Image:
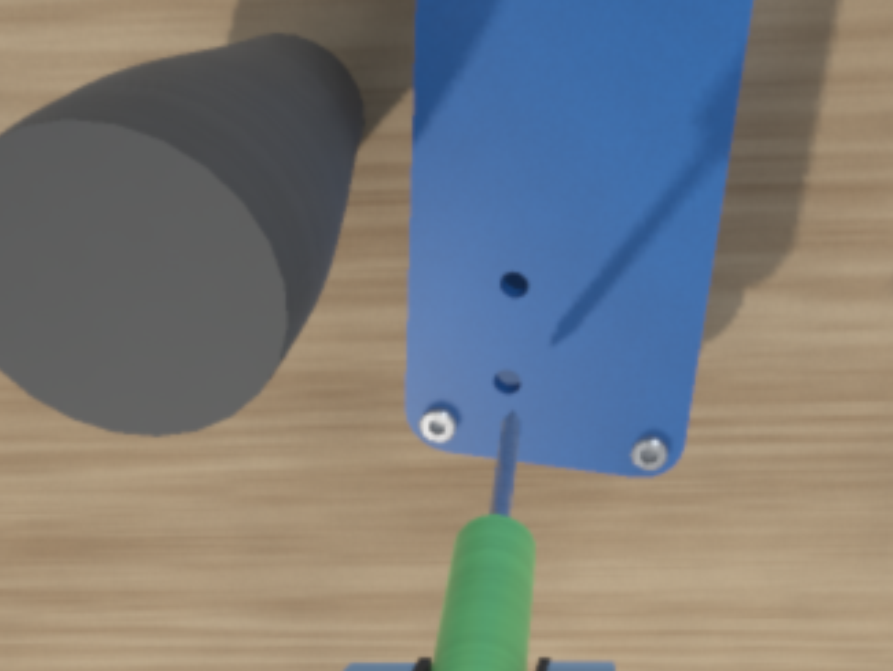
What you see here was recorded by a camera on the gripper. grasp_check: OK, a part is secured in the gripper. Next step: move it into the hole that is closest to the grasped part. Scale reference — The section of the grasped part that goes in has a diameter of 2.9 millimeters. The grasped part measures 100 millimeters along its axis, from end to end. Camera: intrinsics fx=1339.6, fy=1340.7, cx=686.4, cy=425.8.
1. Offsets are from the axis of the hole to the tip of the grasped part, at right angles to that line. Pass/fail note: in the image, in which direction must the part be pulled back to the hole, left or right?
Left
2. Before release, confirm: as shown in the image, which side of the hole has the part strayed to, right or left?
Right
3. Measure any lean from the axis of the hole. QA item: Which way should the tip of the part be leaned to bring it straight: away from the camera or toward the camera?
The tip should be leaned 5.8° toward the camera.
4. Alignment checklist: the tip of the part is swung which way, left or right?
left
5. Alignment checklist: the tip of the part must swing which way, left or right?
right
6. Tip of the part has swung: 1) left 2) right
1
